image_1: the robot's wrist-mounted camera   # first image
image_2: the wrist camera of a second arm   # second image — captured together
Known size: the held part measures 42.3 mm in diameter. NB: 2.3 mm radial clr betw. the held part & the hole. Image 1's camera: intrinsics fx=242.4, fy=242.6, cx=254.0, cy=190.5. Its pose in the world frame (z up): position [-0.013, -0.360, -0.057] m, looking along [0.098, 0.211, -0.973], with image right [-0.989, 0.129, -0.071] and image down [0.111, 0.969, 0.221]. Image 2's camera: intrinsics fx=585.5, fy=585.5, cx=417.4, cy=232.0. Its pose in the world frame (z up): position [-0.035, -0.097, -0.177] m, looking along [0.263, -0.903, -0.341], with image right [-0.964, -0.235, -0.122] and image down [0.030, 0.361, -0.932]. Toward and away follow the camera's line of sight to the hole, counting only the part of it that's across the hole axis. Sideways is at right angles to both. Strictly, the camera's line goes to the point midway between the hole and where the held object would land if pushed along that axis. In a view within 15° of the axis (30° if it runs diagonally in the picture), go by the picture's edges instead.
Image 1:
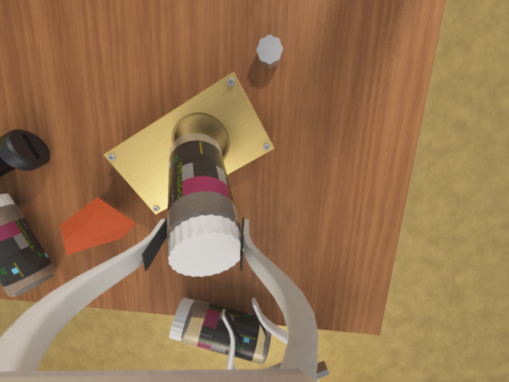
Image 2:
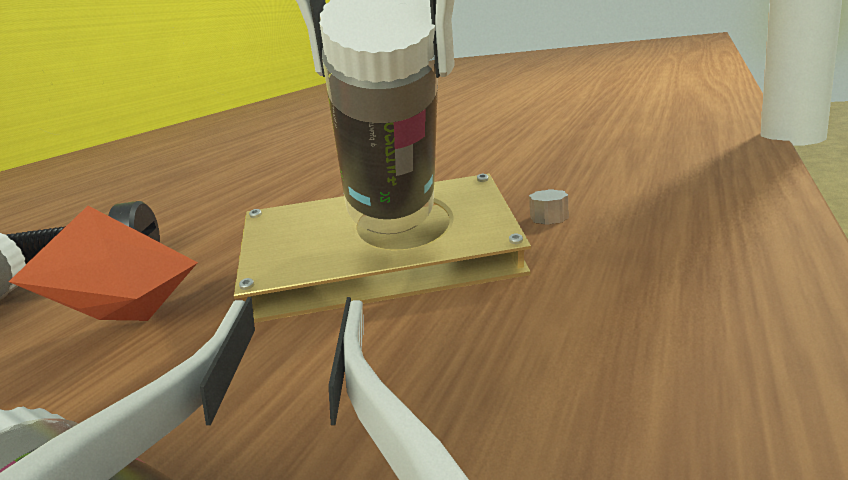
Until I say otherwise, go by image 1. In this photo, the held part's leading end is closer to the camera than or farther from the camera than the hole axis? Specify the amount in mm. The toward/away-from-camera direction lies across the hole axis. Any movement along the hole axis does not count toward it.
7.0 mm farther
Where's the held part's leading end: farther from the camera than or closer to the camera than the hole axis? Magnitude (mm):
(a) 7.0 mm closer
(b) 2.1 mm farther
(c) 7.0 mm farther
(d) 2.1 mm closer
c
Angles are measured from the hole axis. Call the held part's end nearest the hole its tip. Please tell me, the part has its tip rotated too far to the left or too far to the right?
Too far to the left.
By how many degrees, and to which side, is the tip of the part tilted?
19° to the left
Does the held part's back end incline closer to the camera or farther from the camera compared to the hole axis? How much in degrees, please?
8 degrees farther
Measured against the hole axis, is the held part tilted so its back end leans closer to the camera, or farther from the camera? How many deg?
8 degrees farther
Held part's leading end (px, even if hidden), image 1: (195, 154)
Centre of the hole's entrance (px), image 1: (200, 142)
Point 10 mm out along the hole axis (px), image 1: (199, 145)
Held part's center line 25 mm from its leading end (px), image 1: (197, 172)
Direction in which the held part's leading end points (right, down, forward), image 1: [-0.24, -0.66, 0.72]
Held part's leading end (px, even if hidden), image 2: (389, 201)
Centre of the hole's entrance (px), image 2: (402, 220)
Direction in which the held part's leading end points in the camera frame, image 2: [0.00, 0.59, 0.81]
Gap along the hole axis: 14.9 mm
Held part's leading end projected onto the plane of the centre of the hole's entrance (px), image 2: (393, 226)
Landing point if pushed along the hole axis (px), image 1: (198, 149)
